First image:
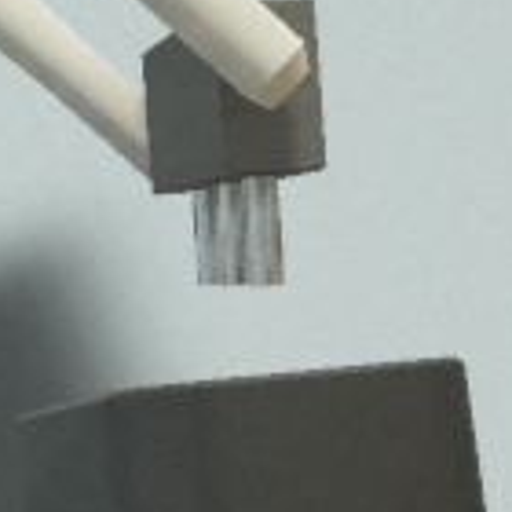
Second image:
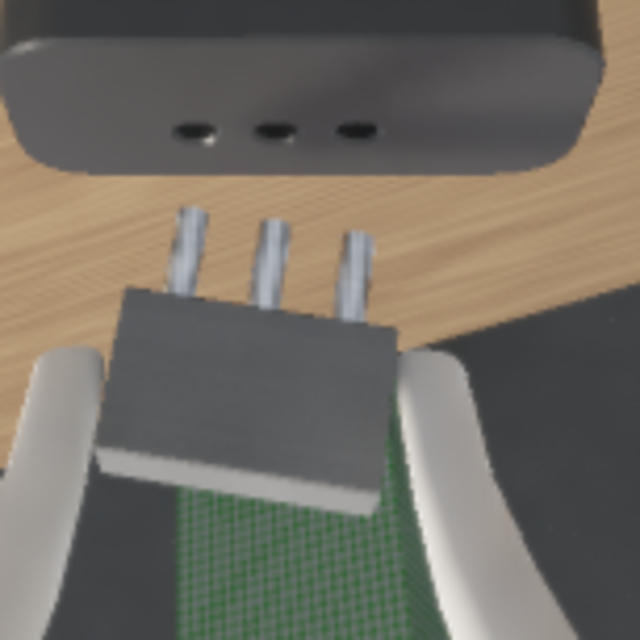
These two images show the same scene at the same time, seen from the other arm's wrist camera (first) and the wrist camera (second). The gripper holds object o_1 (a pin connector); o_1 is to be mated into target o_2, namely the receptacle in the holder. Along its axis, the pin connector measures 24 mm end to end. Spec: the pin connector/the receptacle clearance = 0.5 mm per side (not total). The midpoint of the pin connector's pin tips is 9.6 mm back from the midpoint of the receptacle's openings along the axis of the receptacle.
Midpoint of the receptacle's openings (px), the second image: [276, 134]
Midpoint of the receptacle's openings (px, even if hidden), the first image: [250, 386]
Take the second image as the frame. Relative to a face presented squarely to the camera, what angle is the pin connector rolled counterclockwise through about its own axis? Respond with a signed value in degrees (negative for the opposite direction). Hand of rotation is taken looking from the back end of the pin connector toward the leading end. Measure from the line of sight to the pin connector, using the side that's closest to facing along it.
+2
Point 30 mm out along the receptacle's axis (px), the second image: [278, 439]
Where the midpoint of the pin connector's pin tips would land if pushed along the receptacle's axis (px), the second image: [275, 134]
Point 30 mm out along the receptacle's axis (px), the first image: [212, 78]
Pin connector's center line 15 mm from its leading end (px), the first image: [226, 127]
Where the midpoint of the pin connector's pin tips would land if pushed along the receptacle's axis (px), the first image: [251, 386]
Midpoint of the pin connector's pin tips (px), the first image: [238, 285]
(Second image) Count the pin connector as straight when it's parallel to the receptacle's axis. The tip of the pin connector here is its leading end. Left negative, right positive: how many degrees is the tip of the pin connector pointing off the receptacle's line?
8°
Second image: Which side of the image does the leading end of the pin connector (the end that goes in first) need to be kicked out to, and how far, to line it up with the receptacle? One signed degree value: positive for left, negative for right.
8°
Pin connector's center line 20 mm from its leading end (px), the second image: [243, 433]
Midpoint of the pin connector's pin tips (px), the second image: [275, 225]
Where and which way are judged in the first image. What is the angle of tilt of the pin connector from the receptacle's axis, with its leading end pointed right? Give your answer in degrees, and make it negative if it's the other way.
-3
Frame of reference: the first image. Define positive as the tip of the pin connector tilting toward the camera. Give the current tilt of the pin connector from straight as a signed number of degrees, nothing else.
-8
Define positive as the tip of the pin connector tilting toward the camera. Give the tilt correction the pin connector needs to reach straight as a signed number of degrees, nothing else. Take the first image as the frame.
8
